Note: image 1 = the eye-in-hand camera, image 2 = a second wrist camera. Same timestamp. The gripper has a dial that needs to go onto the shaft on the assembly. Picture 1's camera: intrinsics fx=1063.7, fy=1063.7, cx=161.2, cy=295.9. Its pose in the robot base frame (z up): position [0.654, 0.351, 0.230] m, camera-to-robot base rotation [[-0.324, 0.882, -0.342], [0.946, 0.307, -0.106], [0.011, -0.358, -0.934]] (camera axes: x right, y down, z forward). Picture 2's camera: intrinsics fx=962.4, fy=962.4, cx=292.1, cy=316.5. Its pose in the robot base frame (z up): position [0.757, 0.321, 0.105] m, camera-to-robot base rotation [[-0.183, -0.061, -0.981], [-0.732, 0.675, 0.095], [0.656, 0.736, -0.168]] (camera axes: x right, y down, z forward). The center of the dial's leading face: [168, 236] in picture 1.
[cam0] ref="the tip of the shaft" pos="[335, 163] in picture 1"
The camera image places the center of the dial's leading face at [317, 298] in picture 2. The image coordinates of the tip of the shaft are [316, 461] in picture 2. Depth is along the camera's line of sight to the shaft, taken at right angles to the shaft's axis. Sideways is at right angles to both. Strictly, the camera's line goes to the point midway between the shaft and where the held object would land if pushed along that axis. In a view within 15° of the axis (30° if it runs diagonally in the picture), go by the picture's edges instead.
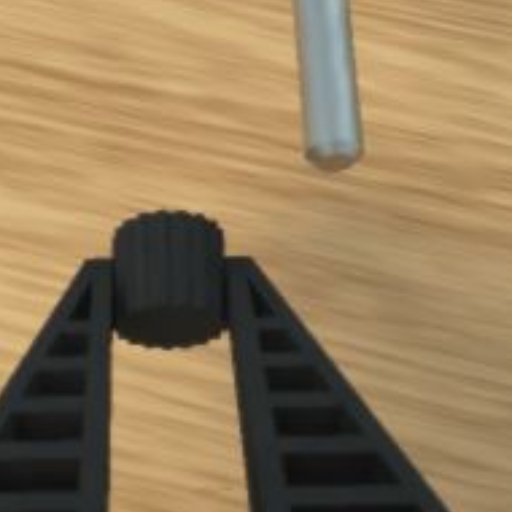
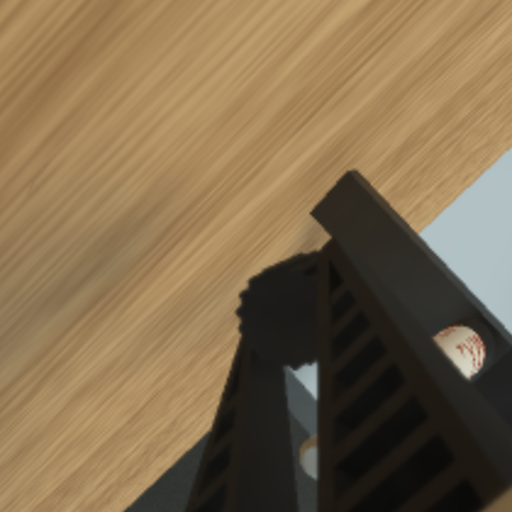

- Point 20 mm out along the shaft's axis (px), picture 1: [347, 295]
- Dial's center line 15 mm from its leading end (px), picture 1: [170, 323]
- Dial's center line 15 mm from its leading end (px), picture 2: [286, 317]
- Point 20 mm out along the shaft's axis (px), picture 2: [268, 497]
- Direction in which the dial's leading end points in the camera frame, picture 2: [0.38, -0.22, 0.90]
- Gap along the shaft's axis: 1.6 mm
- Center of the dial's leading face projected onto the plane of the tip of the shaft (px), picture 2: [321, 297]
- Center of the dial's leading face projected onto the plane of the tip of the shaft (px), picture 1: [168, 227]
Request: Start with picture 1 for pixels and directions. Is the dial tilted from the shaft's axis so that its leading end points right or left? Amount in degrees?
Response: 0 degrees
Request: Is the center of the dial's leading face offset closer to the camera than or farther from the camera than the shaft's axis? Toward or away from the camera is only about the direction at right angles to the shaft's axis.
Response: Farther
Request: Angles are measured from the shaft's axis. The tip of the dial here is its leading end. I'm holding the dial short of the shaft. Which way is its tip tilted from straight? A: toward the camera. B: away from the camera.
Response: B
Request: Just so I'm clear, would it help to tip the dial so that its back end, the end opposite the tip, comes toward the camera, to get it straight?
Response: No
